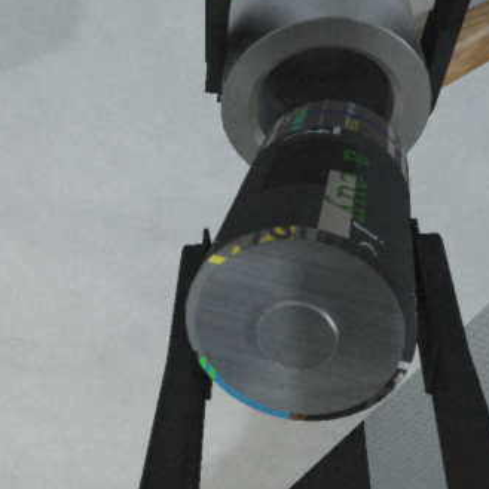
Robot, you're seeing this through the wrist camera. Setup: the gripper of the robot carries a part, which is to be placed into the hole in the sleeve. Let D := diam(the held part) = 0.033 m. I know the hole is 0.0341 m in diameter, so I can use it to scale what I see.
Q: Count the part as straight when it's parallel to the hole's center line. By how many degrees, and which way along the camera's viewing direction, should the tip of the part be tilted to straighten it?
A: 21° toward the camera
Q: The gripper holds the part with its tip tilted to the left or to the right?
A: The tip is tilted to the right.
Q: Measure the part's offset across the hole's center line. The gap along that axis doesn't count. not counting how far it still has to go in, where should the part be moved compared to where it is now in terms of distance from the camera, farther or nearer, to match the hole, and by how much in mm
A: farther, 2.3 mm
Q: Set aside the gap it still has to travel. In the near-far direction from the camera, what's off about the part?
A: It's too near the camera.
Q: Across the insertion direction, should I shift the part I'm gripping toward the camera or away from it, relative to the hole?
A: I should shift it away from the camera.
